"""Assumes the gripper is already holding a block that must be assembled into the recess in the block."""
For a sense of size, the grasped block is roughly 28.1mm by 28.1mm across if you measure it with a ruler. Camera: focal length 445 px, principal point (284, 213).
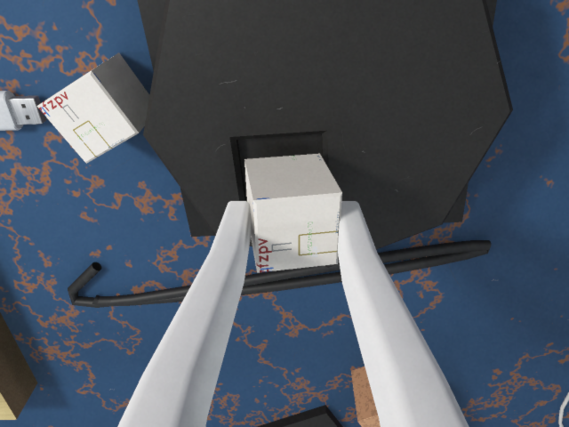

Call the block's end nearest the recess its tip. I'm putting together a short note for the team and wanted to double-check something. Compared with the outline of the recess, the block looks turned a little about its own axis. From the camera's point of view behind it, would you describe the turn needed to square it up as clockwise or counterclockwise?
Counterclockwise
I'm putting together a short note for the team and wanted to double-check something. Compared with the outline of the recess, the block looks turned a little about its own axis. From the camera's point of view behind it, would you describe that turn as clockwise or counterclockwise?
Clockwise
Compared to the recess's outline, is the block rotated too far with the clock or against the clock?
with
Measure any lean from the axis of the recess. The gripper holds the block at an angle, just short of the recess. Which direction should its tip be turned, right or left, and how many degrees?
Right, 10 degrees
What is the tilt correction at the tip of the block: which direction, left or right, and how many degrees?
Right, 10°
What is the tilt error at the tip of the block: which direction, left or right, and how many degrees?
Left, 10°
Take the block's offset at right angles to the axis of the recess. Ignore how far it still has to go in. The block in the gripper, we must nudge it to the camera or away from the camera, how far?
To the camera, 2.7 mm.
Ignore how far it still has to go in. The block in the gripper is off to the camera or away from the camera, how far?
Away from the camera, 2.7 mm.
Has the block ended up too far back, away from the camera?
Yes
